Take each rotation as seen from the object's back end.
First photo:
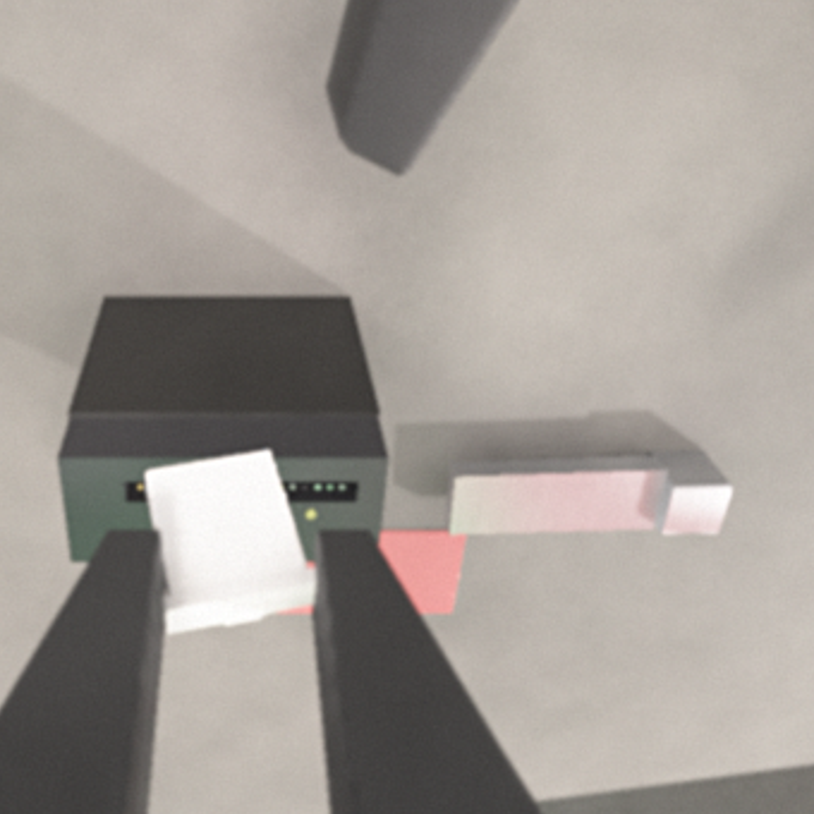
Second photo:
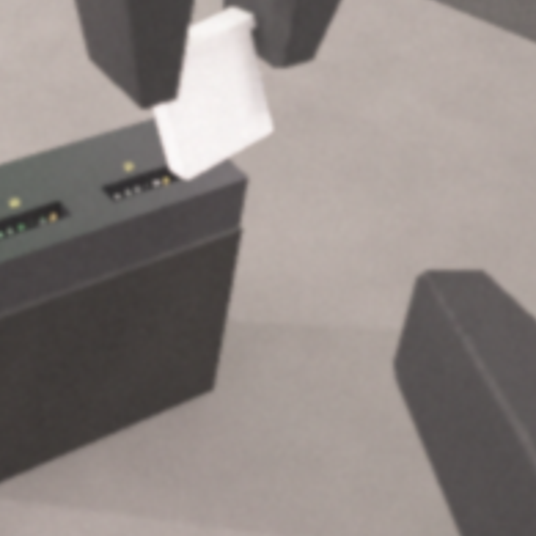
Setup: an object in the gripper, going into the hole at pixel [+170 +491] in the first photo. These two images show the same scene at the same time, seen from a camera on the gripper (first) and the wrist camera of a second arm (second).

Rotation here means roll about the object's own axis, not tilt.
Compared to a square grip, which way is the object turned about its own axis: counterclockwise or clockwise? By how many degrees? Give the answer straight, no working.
2° clockwise
